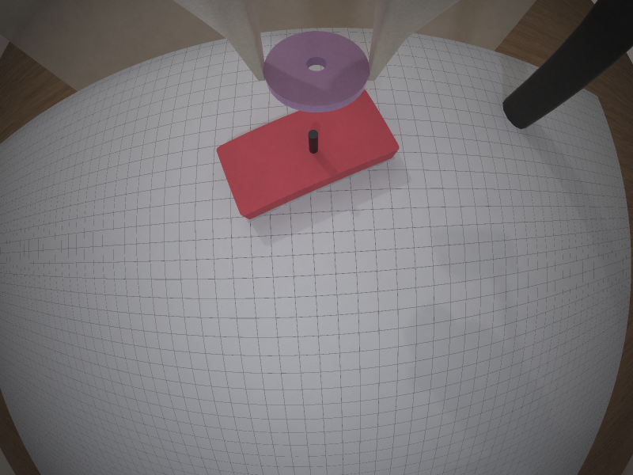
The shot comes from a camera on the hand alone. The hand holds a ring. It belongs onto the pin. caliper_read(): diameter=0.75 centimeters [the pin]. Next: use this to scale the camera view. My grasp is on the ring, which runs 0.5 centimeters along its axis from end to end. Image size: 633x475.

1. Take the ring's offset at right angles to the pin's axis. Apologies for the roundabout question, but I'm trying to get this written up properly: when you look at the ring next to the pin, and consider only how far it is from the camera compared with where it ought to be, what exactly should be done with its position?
Move it farther from the camera
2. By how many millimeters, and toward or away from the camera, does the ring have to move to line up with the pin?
13 mm away from the camera.
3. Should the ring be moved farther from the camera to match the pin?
Yes
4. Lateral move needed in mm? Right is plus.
-2 mm
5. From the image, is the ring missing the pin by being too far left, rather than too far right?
No
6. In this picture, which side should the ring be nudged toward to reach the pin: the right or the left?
It should be nudged toward the left.
